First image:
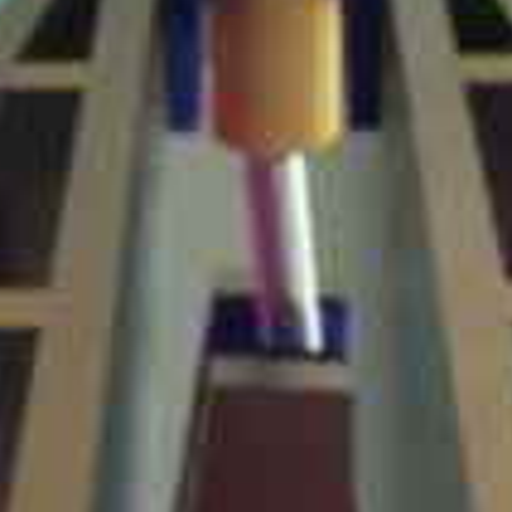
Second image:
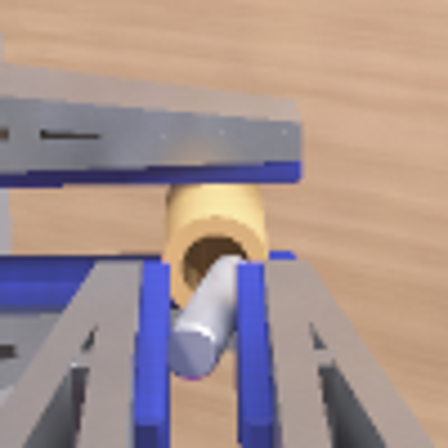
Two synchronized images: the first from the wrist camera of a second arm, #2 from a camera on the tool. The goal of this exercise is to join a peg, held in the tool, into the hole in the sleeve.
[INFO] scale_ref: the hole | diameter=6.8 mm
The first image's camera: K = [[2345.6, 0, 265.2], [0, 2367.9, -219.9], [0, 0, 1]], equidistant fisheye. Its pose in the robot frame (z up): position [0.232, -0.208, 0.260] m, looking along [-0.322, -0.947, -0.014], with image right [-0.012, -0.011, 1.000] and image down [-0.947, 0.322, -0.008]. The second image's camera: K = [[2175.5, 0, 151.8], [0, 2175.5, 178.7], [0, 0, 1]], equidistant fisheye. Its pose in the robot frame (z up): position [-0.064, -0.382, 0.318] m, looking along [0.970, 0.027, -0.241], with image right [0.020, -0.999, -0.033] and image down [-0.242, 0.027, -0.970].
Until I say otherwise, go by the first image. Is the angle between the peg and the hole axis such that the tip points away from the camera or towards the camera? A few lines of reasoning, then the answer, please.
Tip at (270, 149)
10 mm back along its center line: (281, 258)
If it were straight, that would be at (271, 252)
The difference has a component of 7.7 px towards the camera
At about 5.89 px/mm, that's 7.7 / 5.89 = 1.3 mm
Its tail end leans asin(1.3 / 10) = 7° that way, so its tip points away from the camera
So: away

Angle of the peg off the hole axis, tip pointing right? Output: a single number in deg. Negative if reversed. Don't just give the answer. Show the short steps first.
Tip at (270, 149)
10 mm back along its center line: (281, 258)
If it were straight, that would be at (271, 252)
The difference has a component of 9.6 px right
At about 11.64 px/mm, that's 9.6 / 11.64 = 0.8 mm
Its tail end leans asin(0.8 / 10) = 5° that way, so its tip points left
So: -5

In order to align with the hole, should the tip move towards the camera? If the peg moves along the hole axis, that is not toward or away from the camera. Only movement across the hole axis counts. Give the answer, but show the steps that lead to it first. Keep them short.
The first image: tip at (270, 149), hole at (274, 127)
The second image: tip at (232, 279), hole at (215, 267)
Let g be the gap along the axis, d the offset away from the first image's camera, and s the offset to the right in the first image
s ≈ -0.4 mm
In the first image it looks 1.8 mm out along the axis: 0.89 g - 0.46 d = 1.8
In the second image it looks 1.6 mm across the axis (right is positive): 1.0 d + 0.02 s = 1.6
Solving: g = 2.9 mm, d = 1.6 mm
So: yes
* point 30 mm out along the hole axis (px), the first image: (279, 427)
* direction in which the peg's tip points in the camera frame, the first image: [-0.10, -0.98, -0.19]
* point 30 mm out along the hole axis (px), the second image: (218, 365)
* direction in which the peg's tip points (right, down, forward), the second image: [0.15, -0.16, 0.98]
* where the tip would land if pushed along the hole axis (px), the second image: (232, 271)
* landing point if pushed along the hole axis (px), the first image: (269, 118)
